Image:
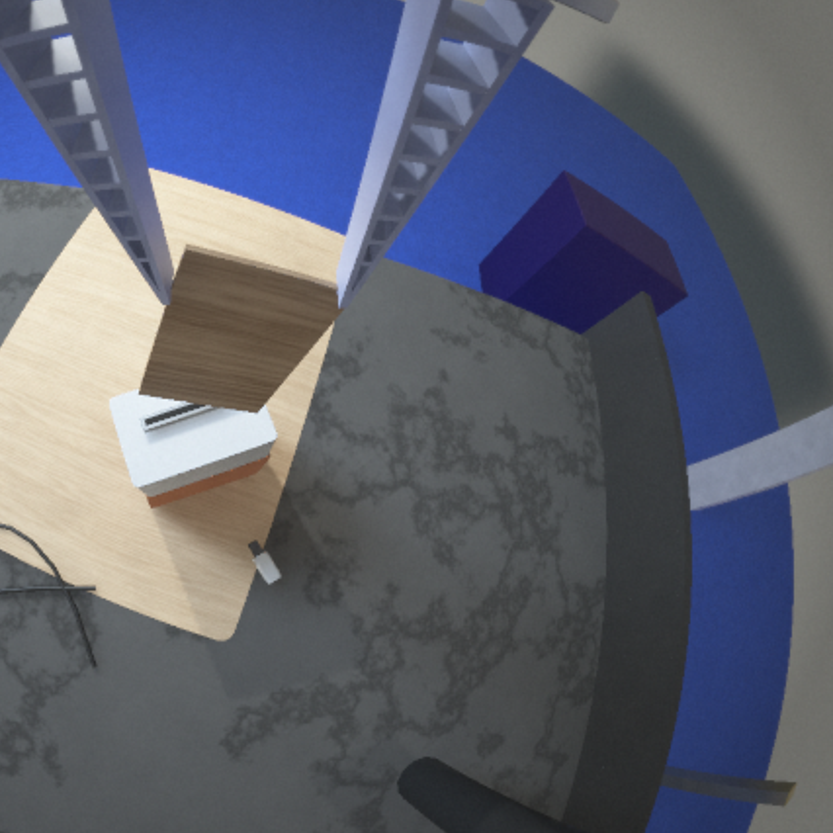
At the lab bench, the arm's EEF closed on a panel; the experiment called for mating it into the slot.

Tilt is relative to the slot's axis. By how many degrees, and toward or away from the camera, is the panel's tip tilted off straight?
7.2 degrees, toward the camera.
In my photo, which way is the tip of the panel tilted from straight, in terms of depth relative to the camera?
Toward the camera
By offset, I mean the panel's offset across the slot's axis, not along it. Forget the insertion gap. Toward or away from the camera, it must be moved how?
Away from the camera
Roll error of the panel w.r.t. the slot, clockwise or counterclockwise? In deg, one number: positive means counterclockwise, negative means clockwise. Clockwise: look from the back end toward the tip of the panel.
-21.9
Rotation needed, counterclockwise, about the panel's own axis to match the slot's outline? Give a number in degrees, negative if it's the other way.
21.9
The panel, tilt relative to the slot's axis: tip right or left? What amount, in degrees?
18.1° left
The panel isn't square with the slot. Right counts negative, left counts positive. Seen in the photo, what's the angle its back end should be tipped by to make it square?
18.1°
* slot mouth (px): [195, 406]
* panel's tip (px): [199, 401]
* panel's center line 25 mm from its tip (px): [213, 377]
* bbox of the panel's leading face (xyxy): [138, 389, 257, 413]
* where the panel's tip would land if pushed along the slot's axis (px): [202, 424]
